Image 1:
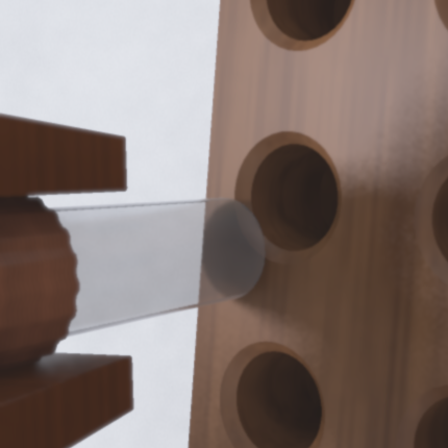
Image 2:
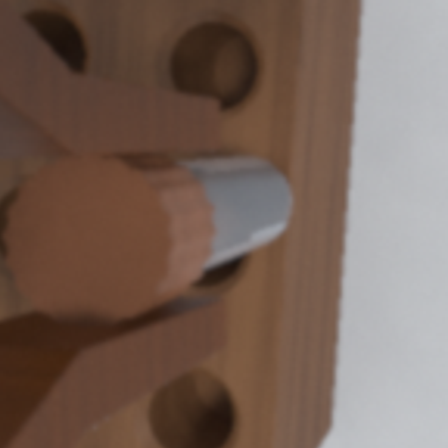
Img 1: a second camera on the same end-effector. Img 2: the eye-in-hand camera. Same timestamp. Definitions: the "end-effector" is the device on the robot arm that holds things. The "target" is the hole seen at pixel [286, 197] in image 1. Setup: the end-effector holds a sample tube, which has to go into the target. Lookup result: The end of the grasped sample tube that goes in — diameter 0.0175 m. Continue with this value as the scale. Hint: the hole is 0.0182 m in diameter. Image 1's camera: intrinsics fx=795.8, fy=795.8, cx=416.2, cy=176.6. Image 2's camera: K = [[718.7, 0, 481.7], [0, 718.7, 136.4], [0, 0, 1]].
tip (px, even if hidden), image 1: x=228, y=248
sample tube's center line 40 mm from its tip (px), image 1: x=16, y=278
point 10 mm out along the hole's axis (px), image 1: x=246, y=198
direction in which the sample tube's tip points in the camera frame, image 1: [0.47, -0.02, 0.88]
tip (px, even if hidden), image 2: x=249, y=201
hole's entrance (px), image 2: x=197, y=244
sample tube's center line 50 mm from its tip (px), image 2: x=95, y=238
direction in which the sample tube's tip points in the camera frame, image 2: [0.07, 0.00, 1.00]
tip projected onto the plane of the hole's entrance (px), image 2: x=252, y=200
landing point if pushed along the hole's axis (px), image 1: x=233, y=247
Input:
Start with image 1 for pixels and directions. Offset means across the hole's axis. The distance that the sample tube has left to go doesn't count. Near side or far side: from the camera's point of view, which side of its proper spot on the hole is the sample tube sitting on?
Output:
Far side
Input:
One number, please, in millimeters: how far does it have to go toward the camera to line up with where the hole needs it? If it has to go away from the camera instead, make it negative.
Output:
+12 mm
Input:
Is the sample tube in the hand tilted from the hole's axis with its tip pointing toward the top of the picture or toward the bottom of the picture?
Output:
up
